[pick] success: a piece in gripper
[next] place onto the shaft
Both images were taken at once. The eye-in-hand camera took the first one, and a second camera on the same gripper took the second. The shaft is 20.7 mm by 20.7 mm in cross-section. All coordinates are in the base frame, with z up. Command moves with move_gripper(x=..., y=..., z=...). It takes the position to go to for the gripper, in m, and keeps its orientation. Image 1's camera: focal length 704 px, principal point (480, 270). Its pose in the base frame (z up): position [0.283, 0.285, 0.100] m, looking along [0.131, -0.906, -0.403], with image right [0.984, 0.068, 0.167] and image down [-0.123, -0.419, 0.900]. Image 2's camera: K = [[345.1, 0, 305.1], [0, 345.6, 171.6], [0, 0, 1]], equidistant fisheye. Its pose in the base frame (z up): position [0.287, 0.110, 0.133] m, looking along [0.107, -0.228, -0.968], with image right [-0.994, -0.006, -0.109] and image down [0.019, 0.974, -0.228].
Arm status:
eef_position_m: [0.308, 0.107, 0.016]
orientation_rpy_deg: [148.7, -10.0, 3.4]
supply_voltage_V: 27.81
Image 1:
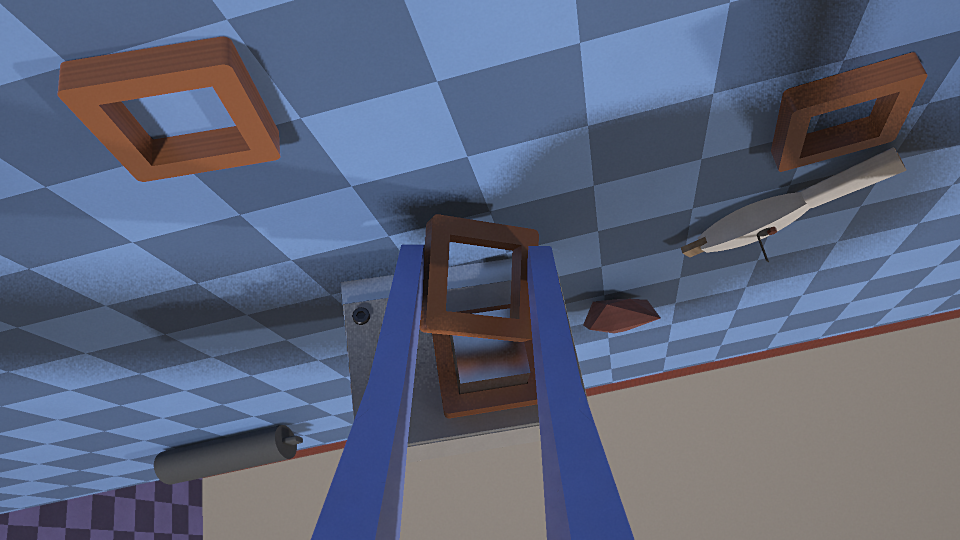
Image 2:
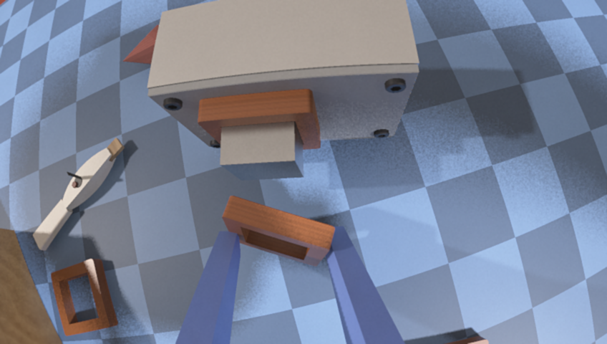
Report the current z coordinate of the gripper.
0.016

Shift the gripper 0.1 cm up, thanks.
move_gripper(x=0.308, y=0.107, z=0.017)
